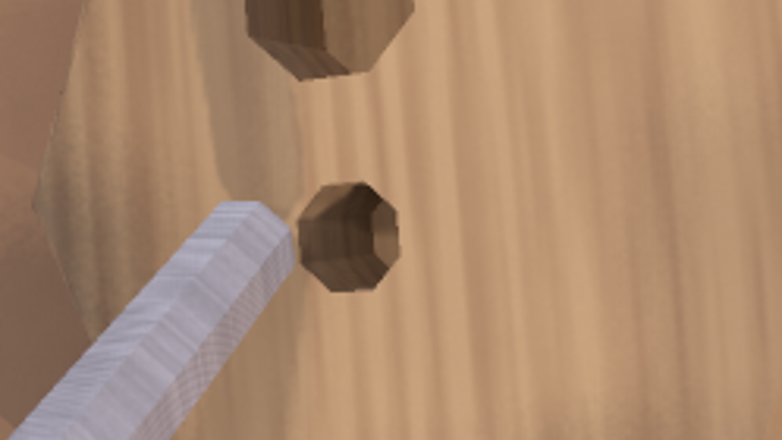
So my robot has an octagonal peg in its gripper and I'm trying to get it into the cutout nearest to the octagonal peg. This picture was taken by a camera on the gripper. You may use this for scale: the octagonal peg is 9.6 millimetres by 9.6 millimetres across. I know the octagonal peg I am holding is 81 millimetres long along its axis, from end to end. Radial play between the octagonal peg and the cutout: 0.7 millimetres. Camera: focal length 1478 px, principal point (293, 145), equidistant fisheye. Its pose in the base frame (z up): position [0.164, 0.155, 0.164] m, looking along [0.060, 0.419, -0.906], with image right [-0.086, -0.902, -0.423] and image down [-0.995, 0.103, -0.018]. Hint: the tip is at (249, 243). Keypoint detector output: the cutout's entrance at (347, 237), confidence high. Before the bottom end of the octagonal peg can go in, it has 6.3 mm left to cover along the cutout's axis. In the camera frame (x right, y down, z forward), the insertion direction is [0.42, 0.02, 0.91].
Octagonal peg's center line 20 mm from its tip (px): (176, 333)
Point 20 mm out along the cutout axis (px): (261, 245)
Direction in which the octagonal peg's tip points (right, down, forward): [0.29, -0.34, 0.89]
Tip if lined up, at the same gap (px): (322, 239)
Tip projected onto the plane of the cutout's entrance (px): (276, 241)

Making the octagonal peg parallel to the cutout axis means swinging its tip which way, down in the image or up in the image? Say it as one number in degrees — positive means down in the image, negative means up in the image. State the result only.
+21.5

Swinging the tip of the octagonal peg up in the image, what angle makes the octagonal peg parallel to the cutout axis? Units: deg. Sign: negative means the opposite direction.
-21.5

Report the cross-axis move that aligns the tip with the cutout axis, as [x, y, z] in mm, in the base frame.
[-0.2, -8.1, 0.0]

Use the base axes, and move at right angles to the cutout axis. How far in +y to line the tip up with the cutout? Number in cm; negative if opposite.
-0.81

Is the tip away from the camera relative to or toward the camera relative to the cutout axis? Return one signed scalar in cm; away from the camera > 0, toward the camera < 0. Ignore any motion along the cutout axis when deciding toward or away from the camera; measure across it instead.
+0.81

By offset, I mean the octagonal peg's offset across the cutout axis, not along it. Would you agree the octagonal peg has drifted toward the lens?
No

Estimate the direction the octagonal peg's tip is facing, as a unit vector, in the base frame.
[0.37, 0.07, -0.93]

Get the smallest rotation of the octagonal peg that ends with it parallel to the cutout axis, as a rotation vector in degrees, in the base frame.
[-4, 22, 0]

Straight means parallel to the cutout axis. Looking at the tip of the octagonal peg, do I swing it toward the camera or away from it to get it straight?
Toward

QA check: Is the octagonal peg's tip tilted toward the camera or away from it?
The tip is tilted 4.3° away from the camera.
